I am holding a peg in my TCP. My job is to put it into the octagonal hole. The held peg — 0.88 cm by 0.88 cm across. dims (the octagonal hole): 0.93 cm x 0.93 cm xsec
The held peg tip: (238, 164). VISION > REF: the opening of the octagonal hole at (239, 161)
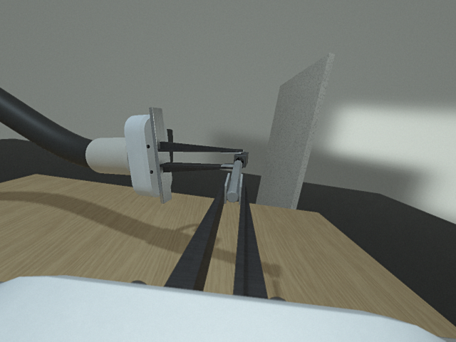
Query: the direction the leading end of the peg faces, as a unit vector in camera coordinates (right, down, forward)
[0.10, -0.33, 0.94]
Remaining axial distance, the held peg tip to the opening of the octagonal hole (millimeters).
Unclear from nearly end-on: about 0 to 14 mm. A look from the side would help.
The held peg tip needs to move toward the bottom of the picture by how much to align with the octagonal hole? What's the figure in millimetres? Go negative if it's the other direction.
-1.6
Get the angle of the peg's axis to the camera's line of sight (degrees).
18 degrees
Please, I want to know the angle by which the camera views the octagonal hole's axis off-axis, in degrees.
14 degrees
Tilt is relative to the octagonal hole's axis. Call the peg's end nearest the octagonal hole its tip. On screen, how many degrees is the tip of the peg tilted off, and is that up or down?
5°, up
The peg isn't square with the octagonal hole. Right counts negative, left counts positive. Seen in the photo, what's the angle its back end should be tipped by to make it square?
6°
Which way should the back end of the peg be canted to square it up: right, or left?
It should be canted left.
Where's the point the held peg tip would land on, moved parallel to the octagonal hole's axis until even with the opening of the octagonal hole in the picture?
(239, 162)
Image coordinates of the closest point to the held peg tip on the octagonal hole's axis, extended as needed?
(238, 162)
